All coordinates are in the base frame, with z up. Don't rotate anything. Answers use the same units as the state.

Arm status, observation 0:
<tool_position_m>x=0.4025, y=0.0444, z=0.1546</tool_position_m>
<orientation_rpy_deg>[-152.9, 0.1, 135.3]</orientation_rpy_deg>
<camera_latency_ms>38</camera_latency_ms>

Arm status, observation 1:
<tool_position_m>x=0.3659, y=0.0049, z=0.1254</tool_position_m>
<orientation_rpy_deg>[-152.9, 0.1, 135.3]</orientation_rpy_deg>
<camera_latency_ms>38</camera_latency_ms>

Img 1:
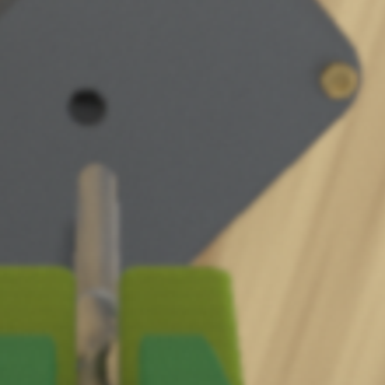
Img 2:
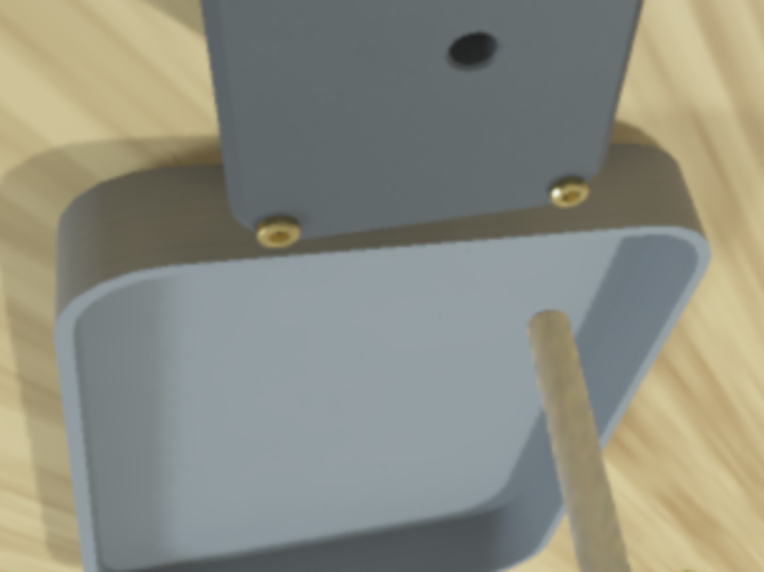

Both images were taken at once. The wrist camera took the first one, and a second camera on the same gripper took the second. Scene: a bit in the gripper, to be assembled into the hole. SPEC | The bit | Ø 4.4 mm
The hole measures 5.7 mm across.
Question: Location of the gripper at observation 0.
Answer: x=0.4025, y=0.0444, z=0.1546
